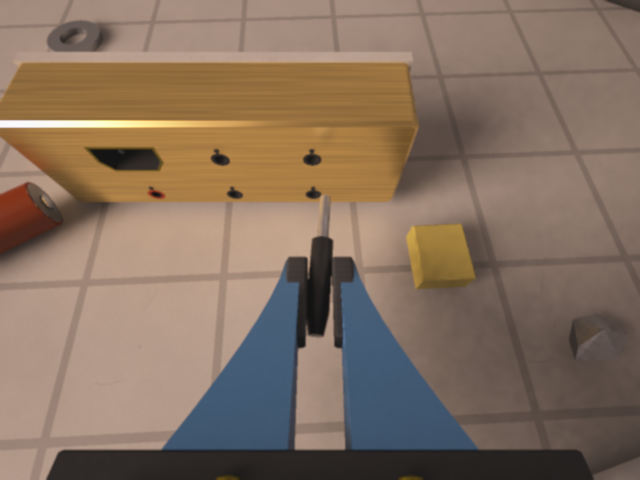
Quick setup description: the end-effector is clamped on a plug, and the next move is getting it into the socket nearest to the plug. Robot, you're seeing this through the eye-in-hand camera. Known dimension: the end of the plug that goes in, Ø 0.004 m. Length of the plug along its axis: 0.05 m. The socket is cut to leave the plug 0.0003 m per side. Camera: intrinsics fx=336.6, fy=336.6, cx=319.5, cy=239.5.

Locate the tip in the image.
(325, 196)
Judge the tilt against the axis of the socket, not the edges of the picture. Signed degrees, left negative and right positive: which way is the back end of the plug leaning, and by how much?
-4°
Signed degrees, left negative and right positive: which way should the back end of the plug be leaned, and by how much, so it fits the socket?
+4°
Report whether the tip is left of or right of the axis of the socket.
right
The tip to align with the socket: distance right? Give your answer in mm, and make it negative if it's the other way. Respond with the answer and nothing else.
-5
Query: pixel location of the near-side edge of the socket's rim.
(312, 155)
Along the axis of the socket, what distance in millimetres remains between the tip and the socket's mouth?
14 mm
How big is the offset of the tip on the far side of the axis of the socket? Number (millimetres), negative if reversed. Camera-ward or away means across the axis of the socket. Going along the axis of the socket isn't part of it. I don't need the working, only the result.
3
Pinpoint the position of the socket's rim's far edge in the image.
(312, 163)
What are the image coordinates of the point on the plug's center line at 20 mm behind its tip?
(322, 246)
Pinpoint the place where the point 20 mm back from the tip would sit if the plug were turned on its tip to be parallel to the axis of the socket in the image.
(326, 246)
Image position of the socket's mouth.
(312, 159)
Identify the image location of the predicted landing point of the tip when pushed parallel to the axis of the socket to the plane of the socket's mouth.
(325, 165)
